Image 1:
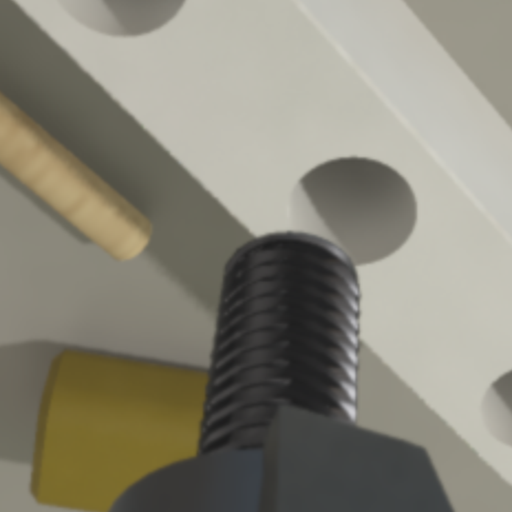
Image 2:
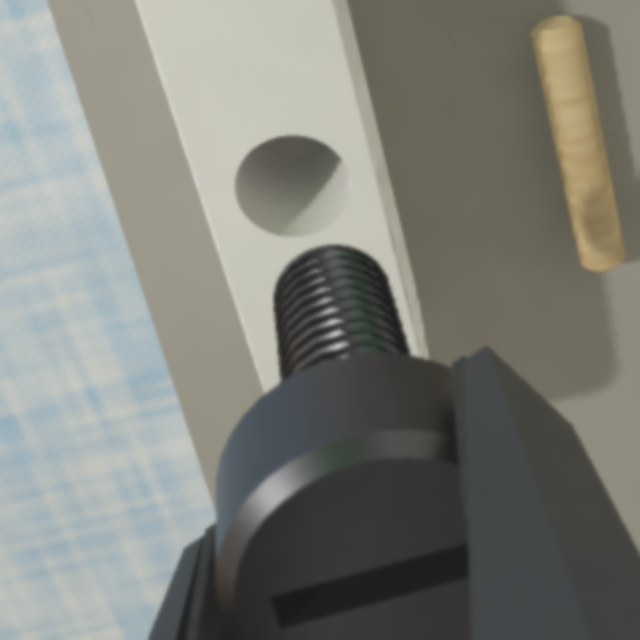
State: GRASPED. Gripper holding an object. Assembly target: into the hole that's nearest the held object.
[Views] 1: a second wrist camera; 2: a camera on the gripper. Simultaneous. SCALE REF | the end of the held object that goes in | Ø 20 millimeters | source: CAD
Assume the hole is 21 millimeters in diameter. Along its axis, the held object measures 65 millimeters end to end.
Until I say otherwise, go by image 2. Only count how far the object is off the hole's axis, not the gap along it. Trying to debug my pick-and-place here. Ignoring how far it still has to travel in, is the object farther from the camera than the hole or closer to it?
Farther
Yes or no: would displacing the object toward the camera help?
Yes
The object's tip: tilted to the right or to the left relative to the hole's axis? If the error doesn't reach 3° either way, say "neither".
left
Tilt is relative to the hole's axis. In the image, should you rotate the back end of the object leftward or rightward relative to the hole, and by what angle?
Leftward, 4°
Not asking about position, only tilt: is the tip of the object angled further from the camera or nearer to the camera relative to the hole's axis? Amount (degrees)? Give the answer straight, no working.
4° further
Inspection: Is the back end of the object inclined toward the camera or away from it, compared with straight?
The back end is inclined 4° toward the camera.
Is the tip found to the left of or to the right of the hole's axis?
right
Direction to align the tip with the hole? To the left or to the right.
left
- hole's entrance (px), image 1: (352, 212)
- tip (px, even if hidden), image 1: (292, 280)
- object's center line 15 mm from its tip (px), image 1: (285, 355)
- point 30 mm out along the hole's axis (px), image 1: (355, 331)
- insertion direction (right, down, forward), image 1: [0.03, -0.55, 0.83]
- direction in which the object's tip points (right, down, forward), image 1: [0.07, -0.62, 0.78]
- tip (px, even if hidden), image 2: (331, 294)
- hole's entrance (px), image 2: (292, 187)
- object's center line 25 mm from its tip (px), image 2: (348, 380)
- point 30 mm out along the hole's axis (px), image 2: (292, 276)
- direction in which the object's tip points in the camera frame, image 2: [-0.14, -0.38, 0.92]
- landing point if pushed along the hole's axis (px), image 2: (327, 223)
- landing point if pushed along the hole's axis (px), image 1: (295, 191)
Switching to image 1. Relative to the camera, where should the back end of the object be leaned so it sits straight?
Toward the camera
